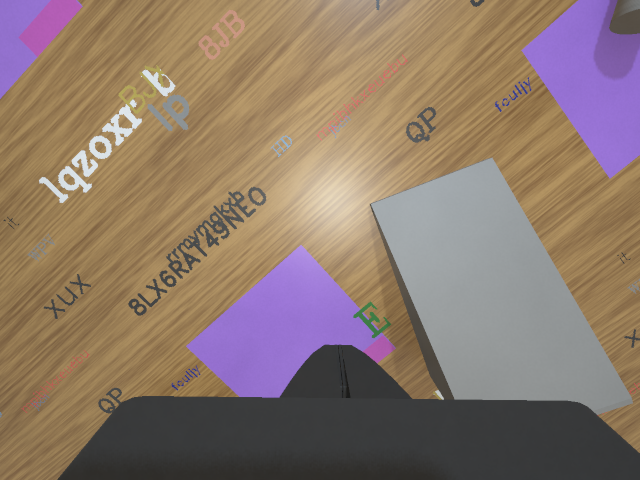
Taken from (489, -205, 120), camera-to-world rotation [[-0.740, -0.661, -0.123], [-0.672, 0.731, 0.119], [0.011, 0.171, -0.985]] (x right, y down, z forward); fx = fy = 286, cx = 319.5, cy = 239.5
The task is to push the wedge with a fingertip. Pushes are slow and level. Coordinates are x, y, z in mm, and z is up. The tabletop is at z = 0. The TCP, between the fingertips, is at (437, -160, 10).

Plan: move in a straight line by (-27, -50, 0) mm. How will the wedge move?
It slides along with almost no turn.
